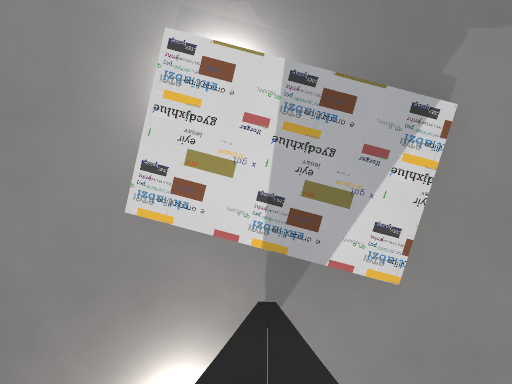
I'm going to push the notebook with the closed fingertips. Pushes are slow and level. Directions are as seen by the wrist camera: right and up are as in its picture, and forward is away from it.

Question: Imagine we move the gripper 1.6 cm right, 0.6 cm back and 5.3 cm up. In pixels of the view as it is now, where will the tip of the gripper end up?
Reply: [302, 204]

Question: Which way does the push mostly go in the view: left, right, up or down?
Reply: up

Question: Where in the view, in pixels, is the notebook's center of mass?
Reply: [284, 159]

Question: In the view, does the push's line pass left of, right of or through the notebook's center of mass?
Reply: Right of it

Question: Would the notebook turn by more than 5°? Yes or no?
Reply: Yes

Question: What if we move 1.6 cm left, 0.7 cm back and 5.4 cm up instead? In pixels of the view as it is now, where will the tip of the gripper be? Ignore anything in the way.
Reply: [232, 202]
